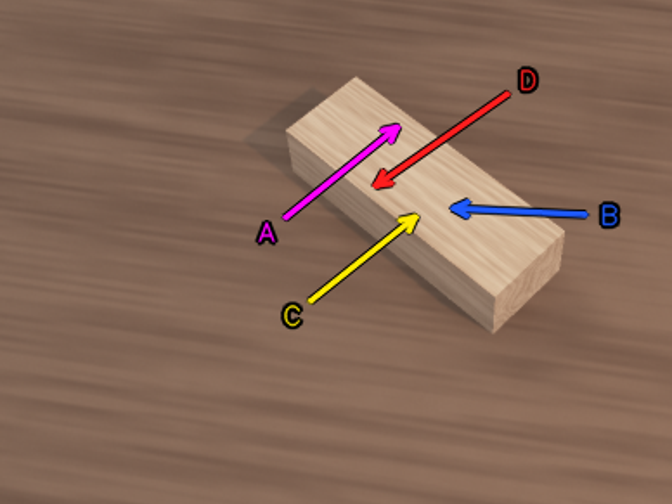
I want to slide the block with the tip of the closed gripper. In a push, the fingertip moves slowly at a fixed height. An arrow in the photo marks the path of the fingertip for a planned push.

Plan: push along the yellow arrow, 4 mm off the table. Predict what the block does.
It slides along with almost no turn.
